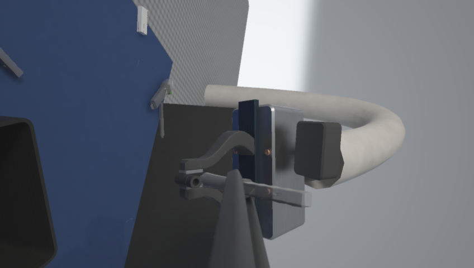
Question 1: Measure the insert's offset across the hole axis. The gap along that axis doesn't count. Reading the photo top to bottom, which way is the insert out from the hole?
Toward the top
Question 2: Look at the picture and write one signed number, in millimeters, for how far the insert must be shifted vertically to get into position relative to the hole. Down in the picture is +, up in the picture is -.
+2.4 mm
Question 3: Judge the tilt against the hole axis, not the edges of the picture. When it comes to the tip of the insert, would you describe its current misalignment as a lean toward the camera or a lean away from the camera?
Toward
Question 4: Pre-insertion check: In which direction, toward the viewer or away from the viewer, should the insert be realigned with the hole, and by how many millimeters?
Away from the viewer, 11.3 mm
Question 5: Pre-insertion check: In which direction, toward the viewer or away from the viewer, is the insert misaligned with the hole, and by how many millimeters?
Toward the viewer, 11.3 mm
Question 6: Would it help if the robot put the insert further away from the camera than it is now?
Yes
